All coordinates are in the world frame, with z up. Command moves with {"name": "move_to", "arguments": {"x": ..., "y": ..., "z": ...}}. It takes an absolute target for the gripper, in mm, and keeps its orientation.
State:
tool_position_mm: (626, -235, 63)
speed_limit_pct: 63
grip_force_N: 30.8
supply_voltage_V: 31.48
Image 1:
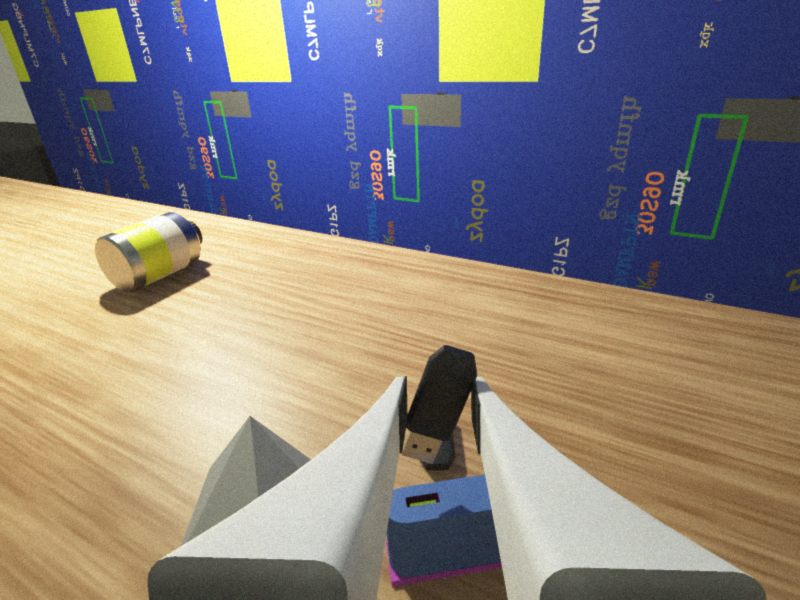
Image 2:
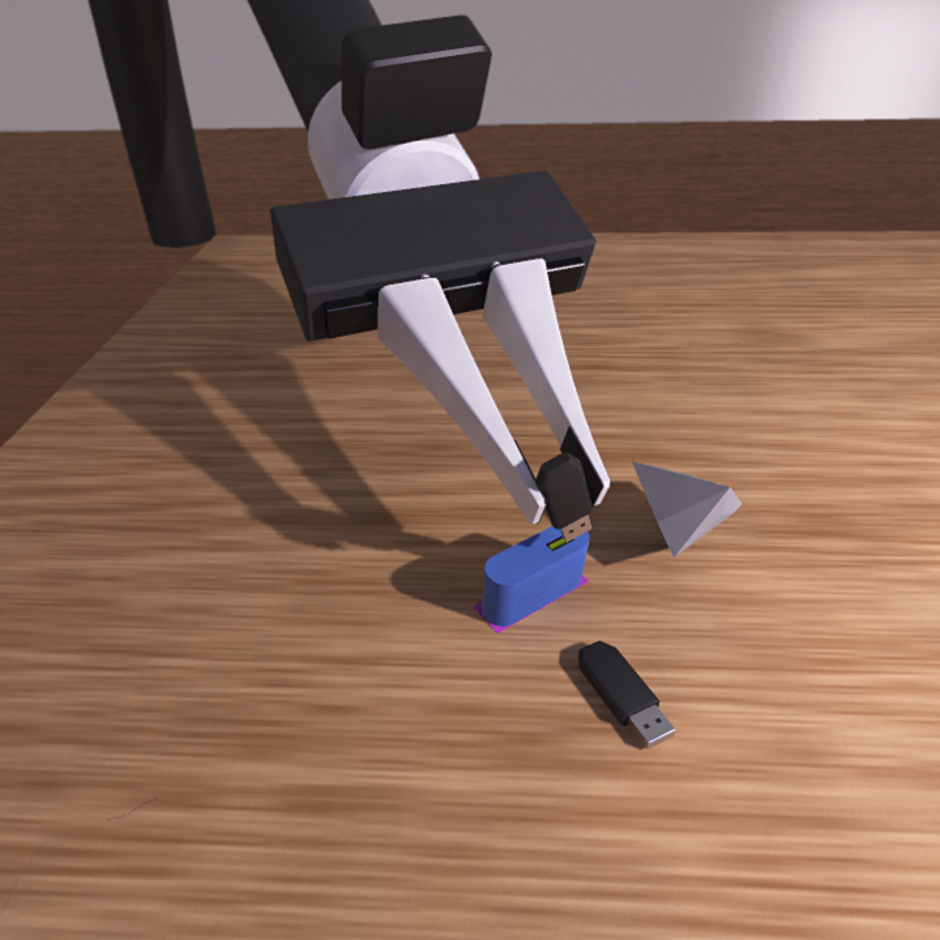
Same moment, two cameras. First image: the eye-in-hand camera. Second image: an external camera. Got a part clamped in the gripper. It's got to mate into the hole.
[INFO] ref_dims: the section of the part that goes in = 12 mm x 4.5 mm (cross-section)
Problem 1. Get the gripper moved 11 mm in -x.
{"name": "move_to", "arguments": {"x": 615, "y": -235, "z": 63}}
